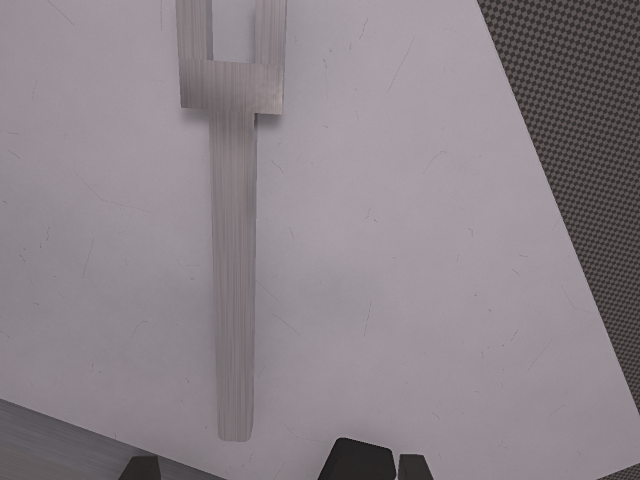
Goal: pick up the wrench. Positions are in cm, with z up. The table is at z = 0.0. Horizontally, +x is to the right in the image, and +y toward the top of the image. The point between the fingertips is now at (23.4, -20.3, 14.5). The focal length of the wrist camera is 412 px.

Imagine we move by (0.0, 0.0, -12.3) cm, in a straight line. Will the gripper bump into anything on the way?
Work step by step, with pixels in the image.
Path of the gripper's tip: (279, 466) to (295, 284)
Height above the table: 14.5 cm to 2.2 cm
Nothing is in the way.
Answer: No
